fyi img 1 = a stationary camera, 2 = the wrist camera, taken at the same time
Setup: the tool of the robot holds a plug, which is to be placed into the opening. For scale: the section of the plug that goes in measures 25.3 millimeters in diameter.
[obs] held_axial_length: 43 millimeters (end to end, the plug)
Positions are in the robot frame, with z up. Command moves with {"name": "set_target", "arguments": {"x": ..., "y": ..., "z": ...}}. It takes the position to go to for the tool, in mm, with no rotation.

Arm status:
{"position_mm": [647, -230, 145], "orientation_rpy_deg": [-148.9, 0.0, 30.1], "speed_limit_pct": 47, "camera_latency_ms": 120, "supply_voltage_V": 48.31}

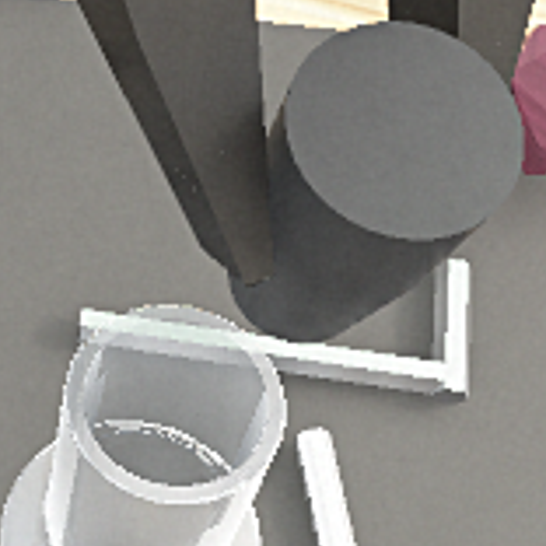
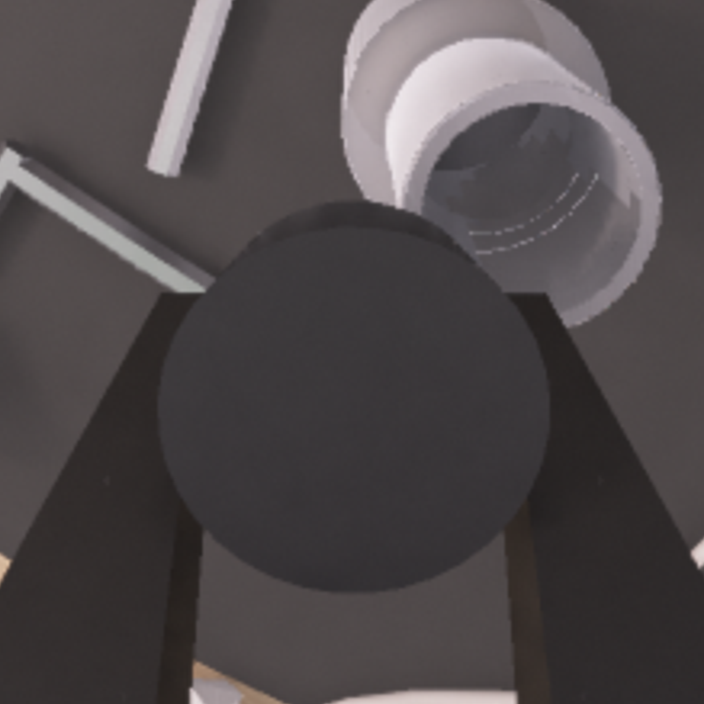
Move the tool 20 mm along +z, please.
{"name": "set_target", "arguments": {"x": 647, "y": -230, "z": 165}}
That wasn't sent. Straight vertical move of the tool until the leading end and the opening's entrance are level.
{"name": "set_target", "arguments": {"x": 647, "y": -230, "z": 135}}
